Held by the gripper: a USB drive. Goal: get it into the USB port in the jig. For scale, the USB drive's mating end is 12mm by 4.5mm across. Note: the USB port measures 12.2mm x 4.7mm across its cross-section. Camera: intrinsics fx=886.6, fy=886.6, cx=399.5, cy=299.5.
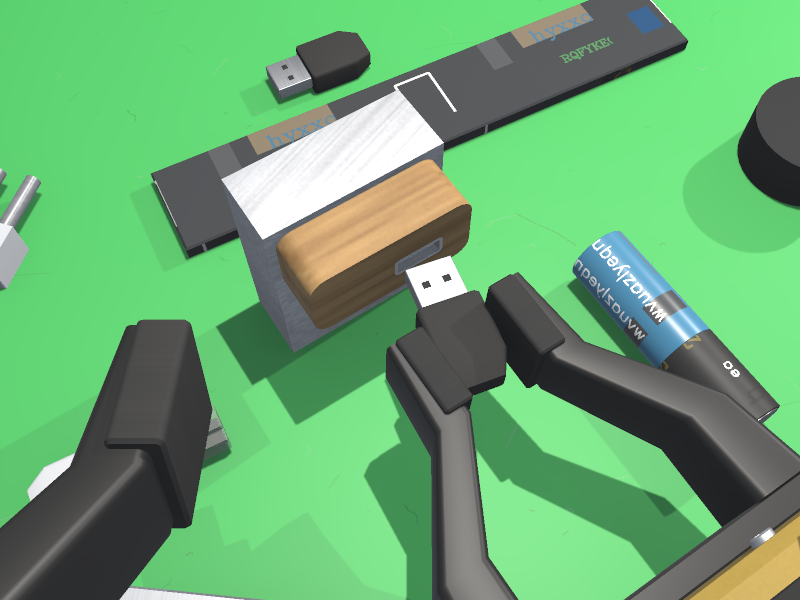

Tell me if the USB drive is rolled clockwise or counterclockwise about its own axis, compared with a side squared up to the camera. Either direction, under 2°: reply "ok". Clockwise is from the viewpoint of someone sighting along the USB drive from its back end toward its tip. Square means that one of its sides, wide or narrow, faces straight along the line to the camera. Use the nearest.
clockwise
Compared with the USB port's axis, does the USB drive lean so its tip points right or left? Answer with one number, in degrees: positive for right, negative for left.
+11
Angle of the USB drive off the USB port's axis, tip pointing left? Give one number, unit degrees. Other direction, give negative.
-11
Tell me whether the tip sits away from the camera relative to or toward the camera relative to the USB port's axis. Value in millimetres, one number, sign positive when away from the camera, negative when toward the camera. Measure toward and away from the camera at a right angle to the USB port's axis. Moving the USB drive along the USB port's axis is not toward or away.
0.0
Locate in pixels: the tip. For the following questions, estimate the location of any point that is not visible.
(427, 266)
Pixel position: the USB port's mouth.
(418, 256)
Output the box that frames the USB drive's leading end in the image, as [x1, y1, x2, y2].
[403, 254, 450, 279]
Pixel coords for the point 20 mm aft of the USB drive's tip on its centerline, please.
(459, 335)
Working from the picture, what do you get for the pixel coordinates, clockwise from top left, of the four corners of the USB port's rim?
(397, 263), (439, 239), (439, 249), (398, 273)
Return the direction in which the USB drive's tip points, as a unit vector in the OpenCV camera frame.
[-0.36, -0.82, 0.44]
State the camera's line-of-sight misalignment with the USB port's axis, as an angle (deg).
65
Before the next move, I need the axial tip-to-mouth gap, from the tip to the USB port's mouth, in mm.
3.6
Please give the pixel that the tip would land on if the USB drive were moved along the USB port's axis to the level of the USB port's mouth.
(418, 256)
